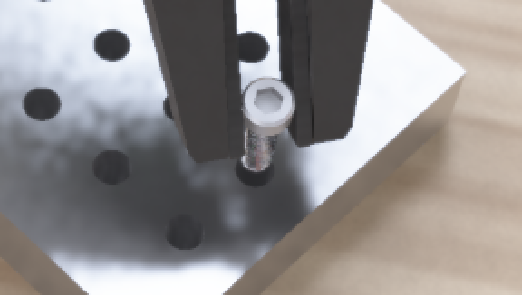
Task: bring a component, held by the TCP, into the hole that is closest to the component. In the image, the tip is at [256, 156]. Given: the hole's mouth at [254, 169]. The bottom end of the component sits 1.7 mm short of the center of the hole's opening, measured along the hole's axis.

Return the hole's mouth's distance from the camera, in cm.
28.5 cm
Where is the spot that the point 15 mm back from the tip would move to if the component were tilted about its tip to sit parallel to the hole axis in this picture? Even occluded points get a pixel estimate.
[268, 95]
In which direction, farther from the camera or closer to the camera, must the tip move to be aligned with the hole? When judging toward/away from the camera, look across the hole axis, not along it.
Closer
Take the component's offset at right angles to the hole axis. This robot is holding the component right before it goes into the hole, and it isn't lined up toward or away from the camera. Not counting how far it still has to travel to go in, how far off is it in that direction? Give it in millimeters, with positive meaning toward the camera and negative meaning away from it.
-0.9 mm
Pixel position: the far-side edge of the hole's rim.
[258, 152]
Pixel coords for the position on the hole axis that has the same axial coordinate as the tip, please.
[256, 162]
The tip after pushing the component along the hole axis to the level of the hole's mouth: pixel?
[254, 163]
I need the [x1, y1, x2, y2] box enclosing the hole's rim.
[235, 152, 274, 186]
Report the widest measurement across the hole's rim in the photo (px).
40 px
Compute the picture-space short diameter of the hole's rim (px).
34 px
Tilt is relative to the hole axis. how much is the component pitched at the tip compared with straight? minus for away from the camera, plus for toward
-8°
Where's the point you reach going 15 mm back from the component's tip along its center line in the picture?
[265, 112]
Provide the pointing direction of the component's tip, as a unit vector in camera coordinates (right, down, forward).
[0.03, 0.34, 0.94]
